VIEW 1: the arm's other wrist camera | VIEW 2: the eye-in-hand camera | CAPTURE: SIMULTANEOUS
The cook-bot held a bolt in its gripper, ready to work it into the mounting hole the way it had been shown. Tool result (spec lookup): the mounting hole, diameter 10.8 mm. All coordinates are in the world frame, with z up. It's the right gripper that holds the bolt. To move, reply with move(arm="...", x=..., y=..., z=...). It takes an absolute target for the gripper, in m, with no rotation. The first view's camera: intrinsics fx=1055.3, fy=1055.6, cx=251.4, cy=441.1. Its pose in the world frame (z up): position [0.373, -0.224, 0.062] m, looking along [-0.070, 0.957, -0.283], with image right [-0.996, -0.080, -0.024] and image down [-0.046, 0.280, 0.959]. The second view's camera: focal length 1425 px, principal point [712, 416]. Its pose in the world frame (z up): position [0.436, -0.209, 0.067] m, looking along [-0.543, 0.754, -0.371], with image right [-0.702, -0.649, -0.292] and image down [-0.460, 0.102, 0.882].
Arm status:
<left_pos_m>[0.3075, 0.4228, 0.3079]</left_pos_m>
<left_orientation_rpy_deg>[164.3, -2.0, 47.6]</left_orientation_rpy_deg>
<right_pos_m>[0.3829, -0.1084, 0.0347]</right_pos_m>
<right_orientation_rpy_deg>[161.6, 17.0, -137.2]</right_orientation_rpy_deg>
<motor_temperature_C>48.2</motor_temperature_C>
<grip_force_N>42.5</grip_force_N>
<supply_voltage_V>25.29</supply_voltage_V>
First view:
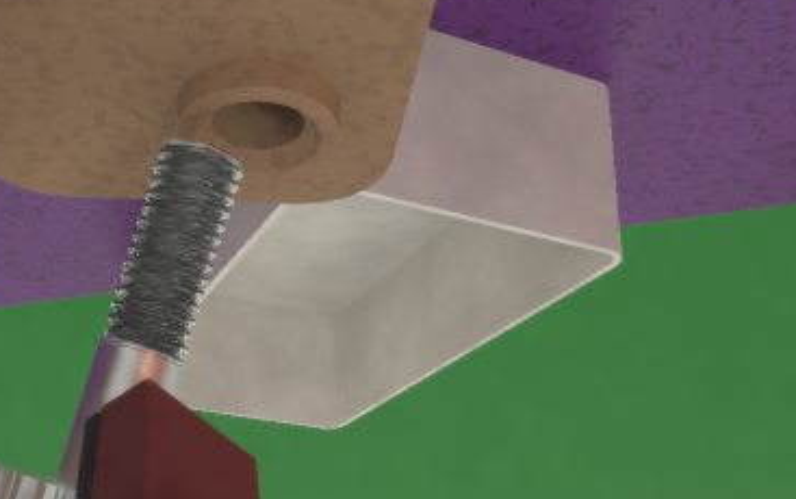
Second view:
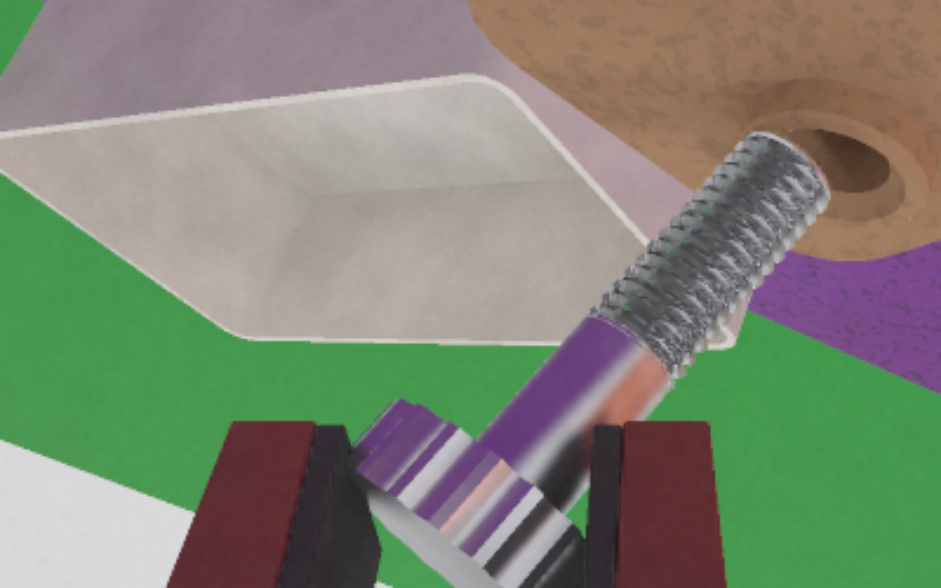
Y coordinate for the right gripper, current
-0.1084 m
